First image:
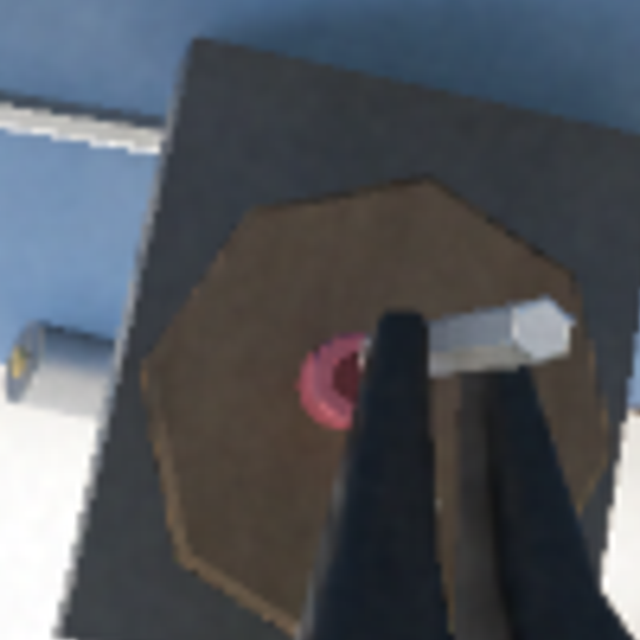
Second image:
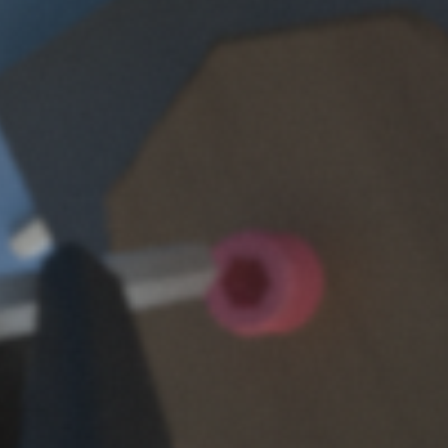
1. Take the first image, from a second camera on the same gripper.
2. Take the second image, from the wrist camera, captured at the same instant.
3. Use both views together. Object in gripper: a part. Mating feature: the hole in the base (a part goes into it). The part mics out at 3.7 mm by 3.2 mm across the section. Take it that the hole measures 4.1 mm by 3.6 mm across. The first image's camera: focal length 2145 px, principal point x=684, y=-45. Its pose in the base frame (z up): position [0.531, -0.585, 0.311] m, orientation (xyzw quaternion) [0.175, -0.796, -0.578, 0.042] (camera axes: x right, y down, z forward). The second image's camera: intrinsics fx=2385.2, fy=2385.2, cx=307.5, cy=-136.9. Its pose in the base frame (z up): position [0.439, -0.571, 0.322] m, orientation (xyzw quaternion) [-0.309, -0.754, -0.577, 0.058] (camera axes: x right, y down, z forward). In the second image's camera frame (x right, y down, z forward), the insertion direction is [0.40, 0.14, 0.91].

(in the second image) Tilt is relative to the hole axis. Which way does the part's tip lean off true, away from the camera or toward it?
Away
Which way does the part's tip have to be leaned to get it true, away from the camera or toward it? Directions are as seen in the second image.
Toward
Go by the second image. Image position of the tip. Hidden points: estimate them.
x=193, y=268
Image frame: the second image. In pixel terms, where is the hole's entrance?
x=245, y=282
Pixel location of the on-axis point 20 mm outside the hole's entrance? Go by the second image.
x=109, y=287
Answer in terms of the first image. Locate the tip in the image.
x=380, y=354
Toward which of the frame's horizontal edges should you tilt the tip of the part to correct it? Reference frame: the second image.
Toward the bottom edge
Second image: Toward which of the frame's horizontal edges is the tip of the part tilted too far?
Toward the top edge
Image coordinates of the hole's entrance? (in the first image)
x=355, y=377
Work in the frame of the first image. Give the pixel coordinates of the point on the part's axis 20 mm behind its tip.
x=437, y=346
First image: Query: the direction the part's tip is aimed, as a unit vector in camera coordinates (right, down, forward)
[-0.32, 0.20, 0.93]
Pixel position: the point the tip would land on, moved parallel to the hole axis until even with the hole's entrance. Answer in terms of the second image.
x=242, y=267
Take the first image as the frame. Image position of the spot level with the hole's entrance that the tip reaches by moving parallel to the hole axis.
x=361, y=364
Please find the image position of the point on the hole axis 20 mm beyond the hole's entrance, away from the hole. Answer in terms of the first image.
x=410, y=350
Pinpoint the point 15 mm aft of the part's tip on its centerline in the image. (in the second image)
x=93, y=287
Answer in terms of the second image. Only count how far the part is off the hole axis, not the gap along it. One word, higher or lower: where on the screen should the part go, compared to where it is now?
lower
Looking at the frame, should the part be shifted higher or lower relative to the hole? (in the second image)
Lower
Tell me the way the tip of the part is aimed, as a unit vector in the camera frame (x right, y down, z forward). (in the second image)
[0.36, 0.08, 0.93]
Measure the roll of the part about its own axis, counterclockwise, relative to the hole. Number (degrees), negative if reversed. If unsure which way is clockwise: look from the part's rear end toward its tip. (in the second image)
0
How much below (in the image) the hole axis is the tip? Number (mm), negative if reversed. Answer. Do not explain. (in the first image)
-1
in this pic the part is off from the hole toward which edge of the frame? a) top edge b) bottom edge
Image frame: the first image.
a
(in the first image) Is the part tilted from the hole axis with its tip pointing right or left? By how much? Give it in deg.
0 degrees
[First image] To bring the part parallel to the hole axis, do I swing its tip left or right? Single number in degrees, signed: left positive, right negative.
0
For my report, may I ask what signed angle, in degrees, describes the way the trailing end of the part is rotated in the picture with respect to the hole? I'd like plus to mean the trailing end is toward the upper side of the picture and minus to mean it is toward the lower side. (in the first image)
-4°
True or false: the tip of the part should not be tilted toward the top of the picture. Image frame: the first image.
True
